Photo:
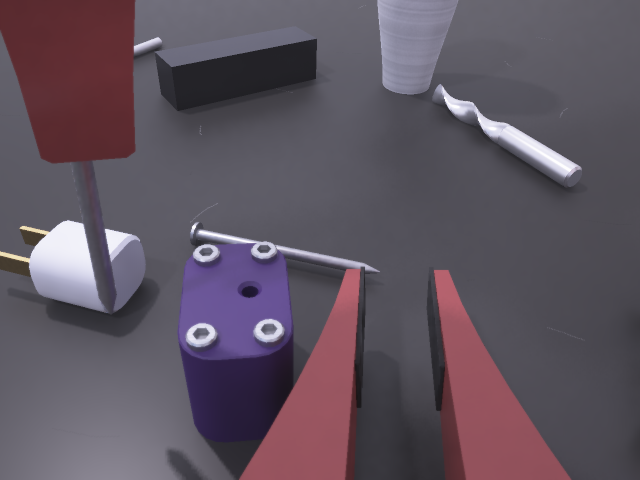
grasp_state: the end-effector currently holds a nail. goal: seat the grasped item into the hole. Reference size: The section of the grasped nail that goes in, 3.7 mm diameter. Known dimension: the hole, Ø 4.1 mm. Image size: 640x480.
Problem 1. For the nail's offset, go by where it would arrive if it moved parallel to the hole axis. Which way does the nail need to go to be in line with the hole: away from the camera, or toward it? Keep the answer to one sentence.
It needs to go away from the camera.

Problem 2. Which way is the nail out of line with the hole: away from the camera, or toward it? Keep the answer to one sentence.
It is out of line toward the camera.

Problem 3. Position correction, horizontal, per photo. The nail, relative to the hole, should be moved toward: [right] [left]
Right

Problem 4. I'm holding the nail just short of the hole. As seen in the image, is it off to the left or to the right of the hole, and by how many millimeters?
To the left, 31.3 mm

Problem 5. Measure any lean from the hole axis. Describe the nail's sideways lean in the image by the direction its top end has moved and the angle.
Right, 4°
